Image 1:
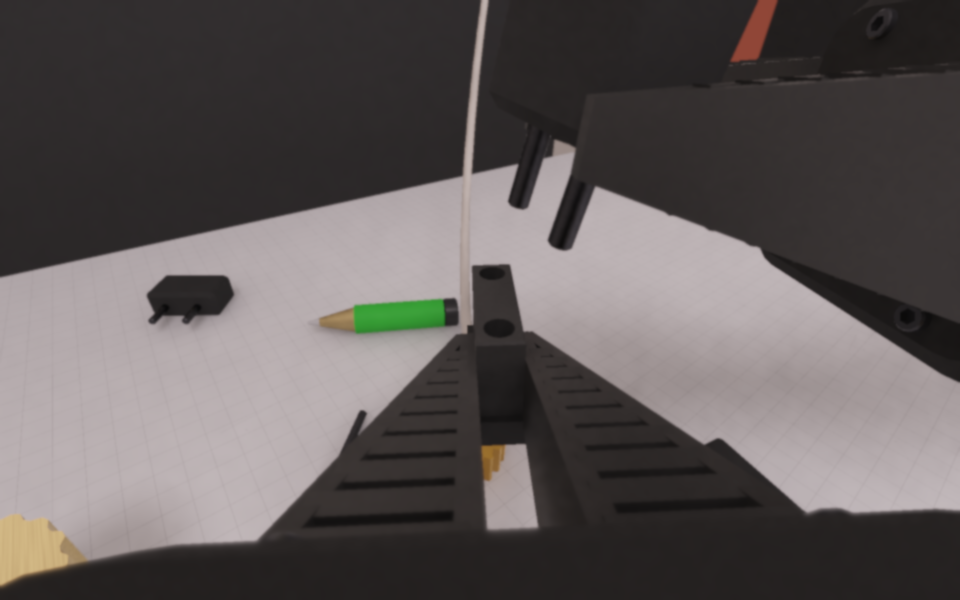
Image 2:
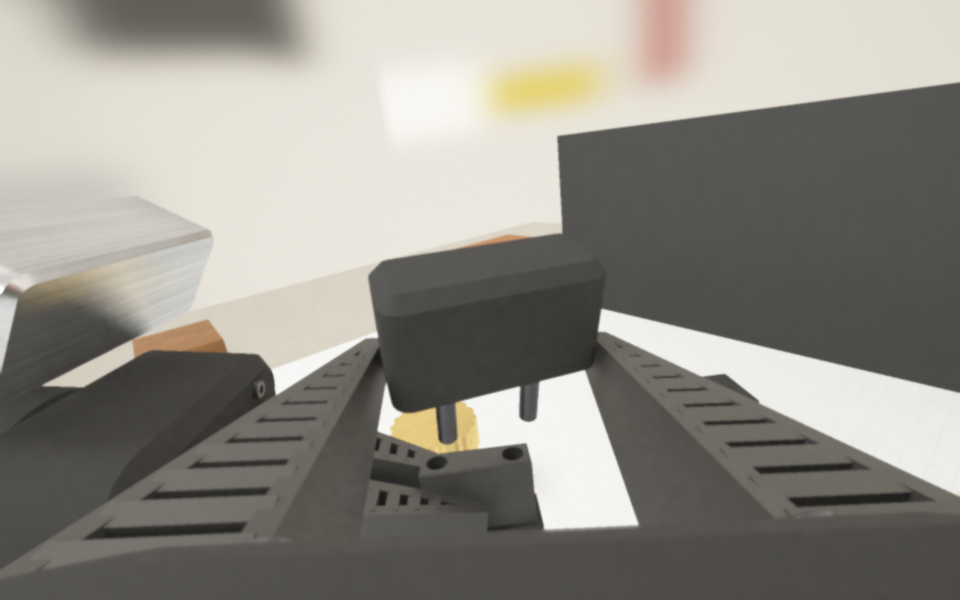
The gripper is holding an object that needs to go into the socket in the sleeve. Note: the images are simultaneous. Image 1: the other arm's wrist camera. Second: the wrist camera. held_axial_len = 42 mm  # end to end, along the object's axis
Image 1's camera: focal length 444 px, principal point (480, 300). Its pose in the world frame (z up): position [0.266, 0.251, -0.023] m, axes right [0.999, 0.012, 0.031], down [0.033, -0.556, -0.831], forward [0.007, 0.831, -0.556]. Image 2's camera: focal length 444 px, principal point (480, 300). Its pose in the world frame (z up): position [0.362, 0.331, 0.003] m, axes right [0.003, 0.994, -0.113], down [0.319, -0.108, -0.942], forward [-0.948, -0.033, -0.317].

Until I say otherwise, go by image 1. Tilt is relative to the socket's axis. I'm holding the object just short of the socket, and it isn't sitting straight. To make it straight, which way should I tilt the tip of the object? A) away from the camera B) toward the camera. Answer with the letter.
A
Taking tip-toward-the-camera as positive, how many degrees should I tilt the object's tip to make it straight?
-6 degrees
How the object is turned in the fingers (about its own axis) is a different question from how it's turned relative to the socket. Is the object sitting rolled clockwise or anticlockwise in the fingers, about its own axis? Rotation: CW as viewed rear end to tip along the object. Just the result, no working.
anticlockwise
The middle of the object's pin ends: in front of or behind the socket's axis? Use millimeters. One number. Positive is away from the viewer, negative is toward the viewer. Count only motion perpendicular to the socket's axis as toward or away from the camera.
5.2
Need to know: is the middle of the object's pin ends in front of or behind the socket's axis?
behind
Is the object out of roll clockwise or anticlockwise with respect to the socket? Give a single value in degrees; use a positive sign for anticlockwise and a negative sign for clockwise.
15
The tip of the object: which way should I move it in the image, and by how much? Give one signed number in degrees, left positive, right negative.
-15°
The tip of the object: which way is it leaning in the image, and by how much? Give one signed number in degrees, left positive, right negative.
15°
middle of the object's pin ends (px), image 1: (536, 224)
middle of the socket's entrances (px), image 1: (495, 298)
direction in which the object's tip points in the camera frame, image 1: [-0.25, 0.85, 0.46]
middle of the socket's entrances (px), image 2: (474, 458)
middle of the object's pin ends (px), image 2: (488, 427)
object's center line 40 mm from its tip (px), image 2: (487, 268)
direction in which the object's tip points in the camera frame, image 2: [0.02, 0.86, 0.52]
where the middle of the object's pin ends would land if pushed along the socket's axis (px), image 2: (494, 476)
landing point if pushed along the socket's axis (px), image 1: (532, 285)
